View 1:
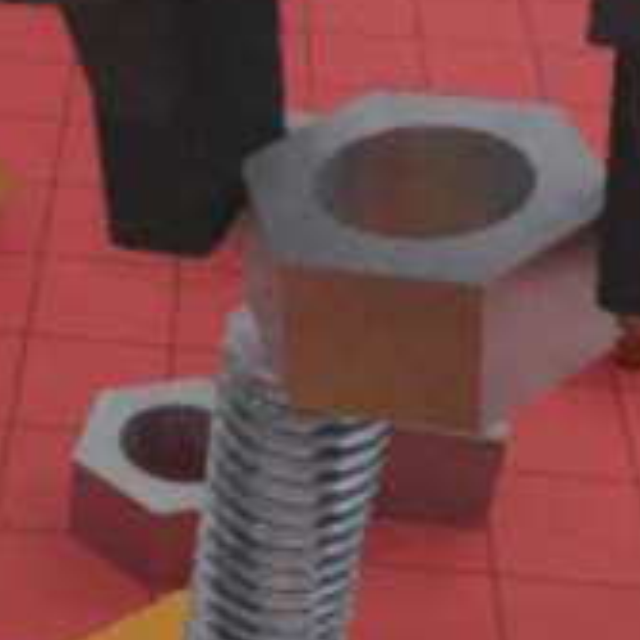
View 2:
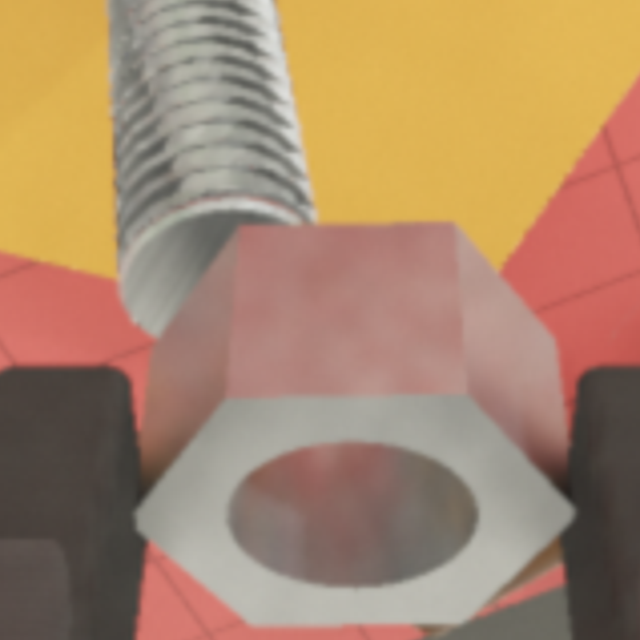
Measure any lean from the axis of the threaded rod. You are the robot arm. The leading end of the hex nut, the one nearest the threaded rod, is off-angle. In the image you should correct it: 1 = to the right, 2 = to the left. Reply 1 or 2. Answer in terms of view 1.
2
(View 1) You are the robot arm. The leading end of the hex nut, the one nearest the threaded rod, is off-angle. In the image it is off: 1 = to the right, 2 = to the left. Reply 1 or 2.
1
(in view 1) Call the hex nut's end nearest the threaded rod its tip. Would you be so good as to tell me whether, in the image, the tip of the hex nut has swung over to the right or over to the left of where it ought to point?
It has swung 10° over to the right.
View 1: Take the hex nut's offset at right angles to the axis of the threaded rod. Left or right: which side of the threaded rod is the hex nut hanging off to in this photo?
right
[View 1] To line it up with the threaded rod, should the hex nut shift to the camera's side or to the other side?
the other side
